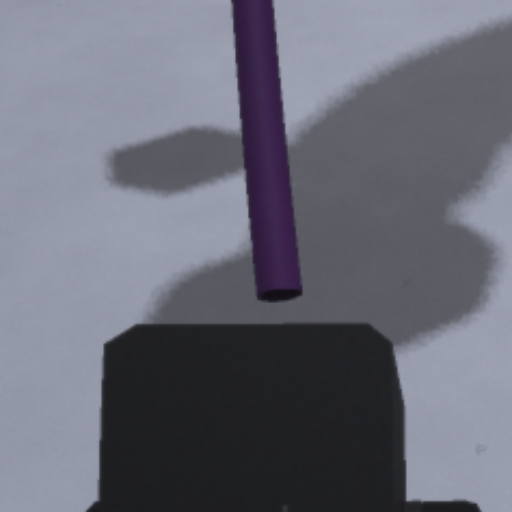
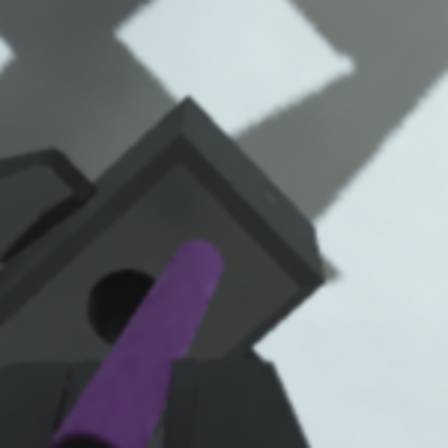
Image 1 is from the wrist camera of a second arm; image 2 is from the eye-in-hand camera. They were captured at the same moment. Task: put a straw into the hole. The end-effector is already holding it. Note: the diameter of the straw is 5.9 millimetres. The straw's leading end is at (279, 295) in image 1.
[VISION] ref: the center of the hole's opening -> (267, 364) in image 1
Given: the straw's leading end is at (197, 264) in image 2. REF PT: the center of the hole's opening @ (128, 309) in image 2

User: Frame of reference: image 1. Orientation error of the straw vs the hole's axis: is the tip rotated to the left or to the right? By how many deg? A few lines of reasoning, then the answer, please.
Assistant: Tip at (279, 295)
30 mm back along its center line: (259, 85)
If it were straight, that would be at (286, 79)
The difference has a component of 26.8 px to the left
At about 7.3 px/mm, that's 26.8 / 7.3 = 3.7 mm
Its back end leans asin(3.7 / 30) = 7° that way, so its tip points to the right
Answer: right, 7°

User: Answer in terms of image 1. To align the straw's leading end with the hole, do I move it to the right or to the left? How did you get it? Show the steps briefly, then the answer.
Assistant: Tip at (279, 295), hole at (267, 364)
Gap along the axis ≈ 11.2 mm
Pushed straight in, it lands at (278, 382)
Its miss has a component of 11.2 px to the right
Scale that way ≈ 8.32 px/mm
Offset = 11.2 / 8.32 = 1.3 mm
Answer: left

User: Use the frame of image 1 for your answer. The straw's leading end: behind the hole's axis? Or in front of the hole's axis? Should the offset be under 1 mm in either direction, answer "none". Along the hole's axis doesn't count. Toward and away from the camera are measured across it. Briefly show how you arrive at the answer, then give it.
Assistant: Image 1: tip at (279, 295), hole at (267, 364)
Image 2: tip at (197, 264), hole at (128, 309)
Let g be the gap along the axis, d the offset away from image 1's camera, and s the offset to the right in image 1
s ≈ 1.3 mm
In image 1 it looks 8.9 mm out along the axis: 0.99 g - 0.17 d = 8.9
In image 2 it looks -7.0 mm out along the axis: 0.32 g - 0.86 d + 0.41 s = -7.0
Solving: g = 11.2 mm, d = 12.9 mm
Answer: behind

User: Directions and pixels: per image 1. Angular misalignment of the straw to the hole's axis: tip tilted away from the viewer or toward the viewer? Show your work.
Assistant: Tip at (279, 295)
30 mm back along its center line: (259, 85)
If it were straight, that would be at (286, 79)
The difference has a component of 5.1 px away from the viewer
At about 3.0 px/mm, that's 5.1 / 3.0 = 1.7 mm
Its back end leans asin(1.7 / 30) = 3° that way, so its tip points toward the viewer
Answer: toward
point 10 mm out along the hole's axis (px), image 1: (269, 279)
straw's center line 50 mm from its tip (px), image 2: (147, 357)
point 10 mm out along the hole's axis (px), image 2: (123, 334)
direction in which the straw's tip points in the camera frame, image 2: [-0.03, -0.01, 1.00]
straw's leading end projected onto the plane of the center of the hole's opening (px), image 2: (199, 240)

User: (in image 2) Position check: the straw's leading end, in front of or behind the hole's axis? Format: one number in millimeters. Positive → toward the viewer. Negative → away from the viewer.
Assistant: 10.7

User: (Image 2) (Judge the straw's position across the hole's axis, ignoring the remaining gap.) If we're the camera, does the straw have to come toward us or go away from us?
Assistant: away from us
